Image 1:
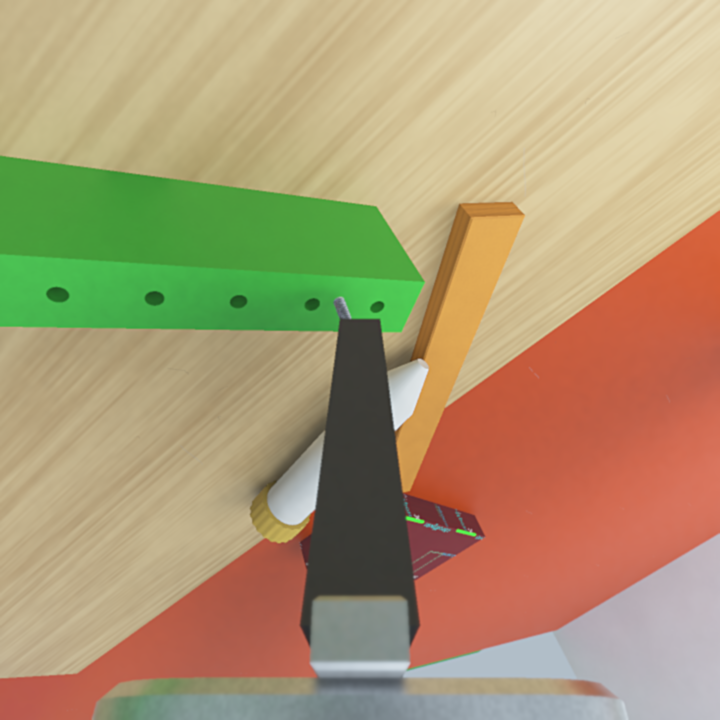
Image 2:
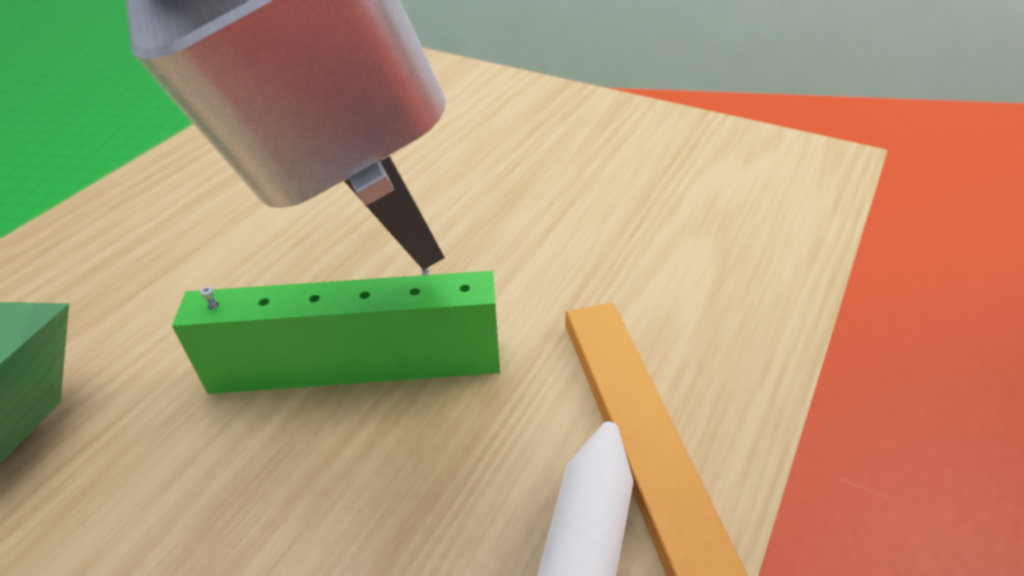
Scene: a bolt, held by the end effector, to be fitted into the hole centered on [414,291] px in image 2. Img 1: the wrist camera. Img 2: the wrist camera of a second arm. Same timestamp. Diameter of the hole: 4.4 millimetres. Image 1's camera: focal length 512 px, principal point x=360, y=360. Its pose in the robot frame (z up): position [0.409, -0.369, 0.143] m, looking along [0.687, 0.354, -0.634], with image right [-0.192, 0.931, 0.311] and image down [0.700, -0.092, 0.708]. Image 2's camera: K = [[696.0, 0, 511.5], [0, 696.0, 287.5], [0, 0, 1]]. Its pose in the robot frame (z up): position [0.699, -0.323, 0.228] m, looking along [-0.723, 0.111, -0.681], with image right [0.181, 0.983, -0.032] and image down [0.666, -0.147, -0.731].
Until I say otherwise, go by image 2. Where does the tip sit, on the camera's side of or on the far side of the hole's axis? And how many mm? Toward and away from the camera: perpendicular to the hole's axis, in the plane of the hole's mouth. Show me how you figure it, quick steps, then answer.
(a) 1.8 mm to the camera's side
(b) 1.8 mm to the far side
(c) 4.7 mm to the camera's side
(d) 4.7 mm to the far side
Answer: Image 2: tip at x=425, y=273, hole at x=414, y=291
Image 1: tip at x=338, y=300, hole at x=312, y=304
Let g be the gap along the axis, d the offset away from image 2's camera, and s the offset to the right in image 2
s ≈ 5.4 mm
In image 2 it looks 6.5 mm out along the axis: 0.74 g + 0.67 d - 0.01 s = 6.5
In image 1 it looks 1.5 mm out along the axis: 0.68 g - 0.68 d + 0.28 s = 1.5
Solving: g = 4.6 mm, d = 4.7 mm
=> d
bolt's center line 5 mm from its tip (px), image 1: x=344, y=315
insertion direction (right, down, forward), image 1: [-0.31, -0.71, 0.63]
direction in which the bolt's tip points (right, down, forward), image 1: [-0.30, -0.80, 0.52]
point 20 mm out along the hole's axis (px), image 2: x=407, y=252
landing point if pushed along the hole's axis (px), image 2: x=426, y=281
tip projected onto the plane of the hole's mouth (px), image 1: x=333, y=289
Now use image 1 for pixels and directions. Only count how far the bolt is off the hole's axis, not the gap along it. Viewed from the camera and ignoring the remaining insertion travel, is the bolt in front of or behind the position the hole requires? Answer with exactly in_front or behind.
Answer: in_front
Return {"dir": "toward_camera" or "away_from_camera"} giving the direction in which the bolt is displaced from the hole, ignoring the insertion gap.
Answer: {"dir": "toward_camera"}
